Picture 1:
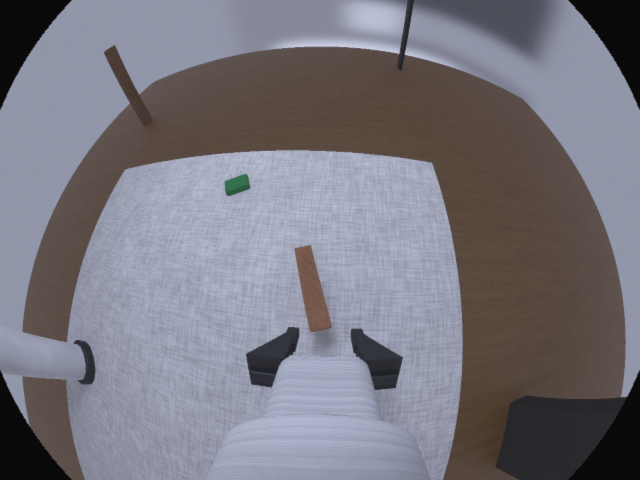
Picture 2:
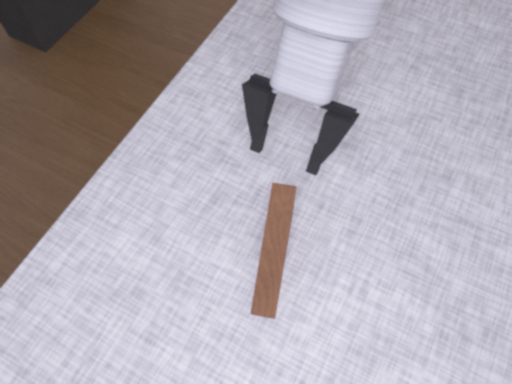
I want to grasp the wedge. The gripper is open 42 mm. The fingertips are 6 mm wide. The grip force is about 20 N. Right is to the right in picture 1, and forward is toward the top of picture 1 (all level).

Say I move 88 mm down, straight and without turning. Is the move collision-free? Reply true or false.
false
